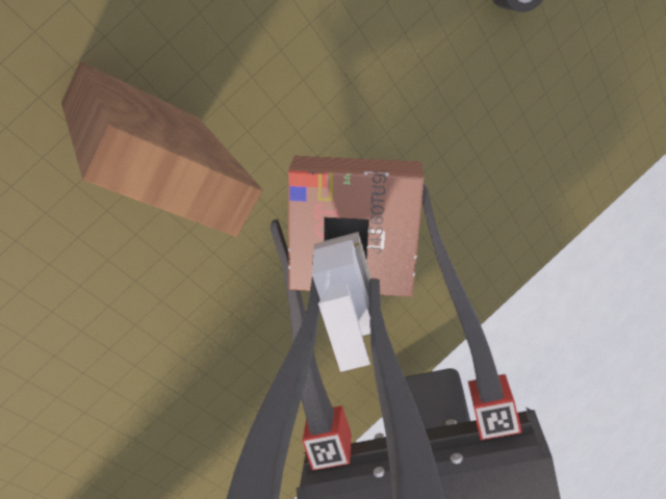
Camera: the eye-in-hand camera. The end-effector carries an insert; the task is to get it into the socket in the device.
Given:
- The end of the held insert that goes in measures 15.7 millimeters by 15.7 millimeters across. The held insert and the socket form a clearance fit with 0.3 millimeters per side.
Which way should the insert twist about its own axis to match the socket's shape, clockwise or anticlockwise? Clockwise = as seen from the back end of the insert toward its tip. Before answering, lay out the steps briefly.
Across its tip, its midline runs from (321, 263) to (362, 252)
Matched to the socket, that would run from (320, 257) to (363, 258)
So it's rolled about 18° anticlockwise
So: Clockwise
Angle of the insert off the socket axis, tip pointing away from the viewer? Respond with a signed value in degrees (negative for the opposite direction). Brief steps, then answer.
If it were straight, the insert would be seen about 27° from end-on
It's seen about 22° from end-on
Its back end leans 27 - 22 = 5° toward the viewer, so its tip points away from the viewer
So: +5
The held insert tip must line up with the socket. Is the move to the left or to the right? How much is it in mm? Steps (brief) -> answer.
Tip at (342, 257), socket at (345, 238)
Gap along the axis ≈ 17.7 mm
Pushed straight in, it lands at (345, 236)
Its miss has a component of 1.1 px to the left
Scale that way ≈ 2.68 px/mm
Offset = 1.1 / 2.68 = 0.4 mm
So: Right, 0.4 mm
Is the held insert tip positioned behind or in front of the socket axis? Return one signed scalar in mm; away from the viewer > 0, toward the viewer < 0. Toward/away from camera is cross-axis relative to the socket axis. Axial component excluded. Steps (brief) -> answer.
Tip at (342, 257), socket at (345, 238)
Gap along the axis ≈ 17.7 mm
Pushed straight in, it lands at (345, 236)
Its miss has a component of 2.5 px toward the viewer
Scale that way ≈ 2.42 px/mm
Offset = 2.5 / 2.42 = 1.0 mm
So: -1.0
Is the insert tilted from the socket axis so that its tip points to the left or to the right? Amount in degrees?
Left, 4°
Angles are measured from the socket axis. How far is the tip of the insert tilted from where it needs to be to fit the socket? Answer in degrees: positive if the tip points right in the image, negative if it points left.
-4°
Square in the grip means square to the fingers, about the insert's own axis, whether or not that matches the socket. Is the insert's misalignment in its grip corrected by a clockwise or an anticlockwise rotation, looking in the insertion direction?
Clockwise
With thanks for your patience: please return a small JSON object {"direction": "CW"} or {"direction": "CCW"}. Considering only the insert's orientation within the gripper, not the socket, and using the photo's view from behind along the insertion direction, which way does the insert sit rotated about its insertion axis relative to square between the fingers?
{"direction": "CCW"}
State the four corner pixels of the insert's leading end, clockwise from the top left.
(315, 243), (357, 232), (368, 271), (327, 281)
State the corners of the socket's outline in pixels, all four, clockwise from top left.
(324, 217), (368, 219), (366, 259), (323, 256)
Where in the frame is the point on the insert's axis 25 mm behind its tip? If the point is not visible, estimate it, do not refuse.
(343, 287)
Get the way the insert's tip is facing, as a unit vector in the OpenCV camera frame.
[0.00, -0.36, 0.93]
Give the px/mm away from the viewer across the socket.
2.4
